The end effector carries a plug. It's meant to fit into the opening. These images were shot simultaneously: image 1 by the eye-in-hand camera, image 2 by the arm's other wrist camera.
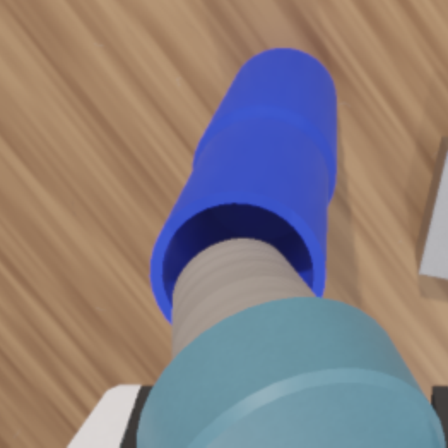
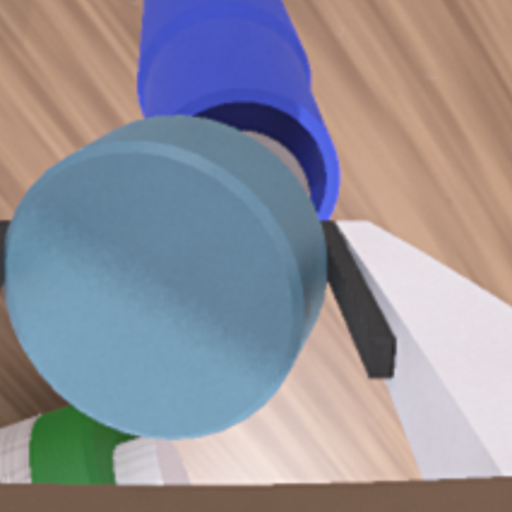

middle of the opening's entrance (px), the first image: (237, 274)
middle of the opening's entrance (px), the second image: (240, 183)
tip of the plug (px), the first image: (233, 292)

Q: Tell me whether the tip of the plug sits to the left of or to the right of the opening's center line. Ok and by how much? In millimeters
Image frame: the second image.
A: 0.0 mm
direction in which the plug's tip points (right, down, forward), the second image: [0.33, -0.30, 0.90]
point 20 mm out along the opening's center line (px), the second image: (250, 243)
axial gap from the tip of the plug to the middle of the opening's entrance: 5.5 mm
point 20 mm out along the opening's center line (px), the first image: (219, 344)
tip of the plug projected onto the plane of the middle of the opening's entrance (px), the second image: (240, 182)
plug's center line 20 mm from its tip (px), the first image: (264, 379)

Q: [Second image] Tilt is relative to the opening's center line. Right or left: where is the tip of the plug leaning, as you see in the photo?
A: right

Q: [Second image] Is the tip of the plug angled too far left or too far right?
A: Too far right
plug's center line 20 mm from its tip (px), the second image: (200, 241)
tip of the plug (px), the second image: (243, 197)
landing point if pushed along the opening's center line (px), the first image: (237, 275)

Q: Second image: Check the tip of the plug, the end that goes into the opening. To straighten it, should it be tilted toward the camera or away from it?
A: Toward the camera

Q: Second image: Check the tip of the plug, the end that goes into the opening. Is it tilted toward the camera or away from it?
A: Away from it

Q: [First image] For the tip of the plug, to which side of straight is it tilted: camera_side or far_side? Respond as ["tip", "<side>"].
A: ["tip", "camera_side"]

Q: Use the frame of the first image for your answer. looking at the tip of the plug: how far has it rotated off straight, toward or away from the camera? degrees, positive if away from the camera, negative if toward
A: -1.6°
